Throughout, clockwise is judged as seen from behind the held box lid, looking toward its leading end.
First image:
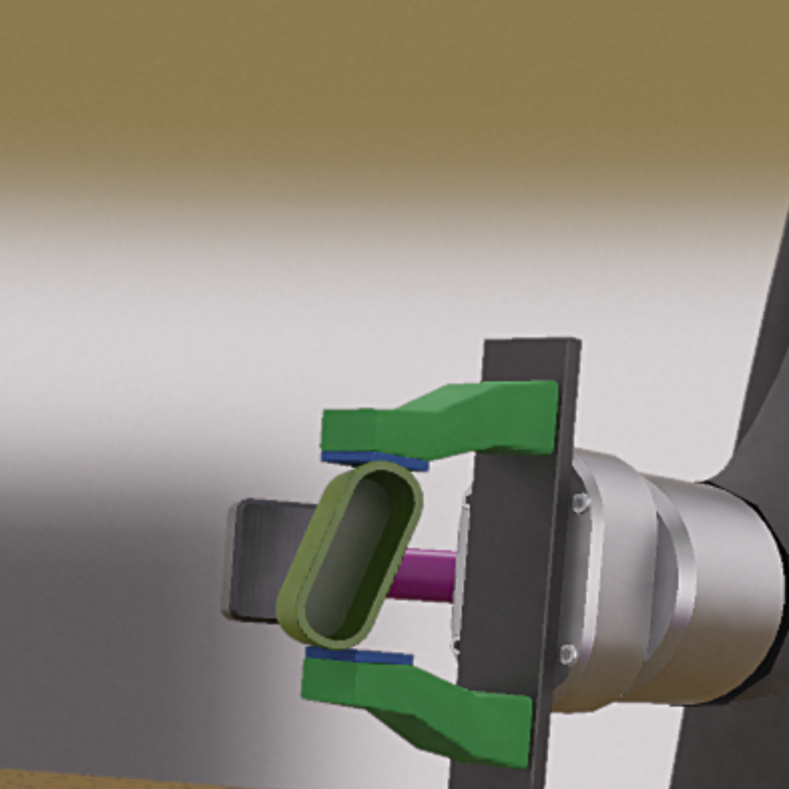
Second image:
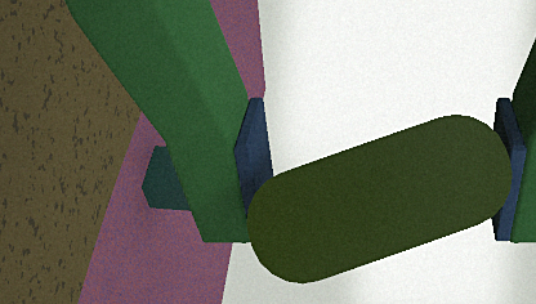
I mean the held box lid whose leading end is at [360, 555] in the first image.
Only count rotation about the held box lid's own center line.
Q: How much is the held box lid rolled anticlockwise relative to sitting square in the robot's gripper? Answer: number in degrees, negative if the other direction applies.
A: +19.3
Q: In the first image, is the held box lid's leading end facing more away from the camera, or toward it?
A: Toward
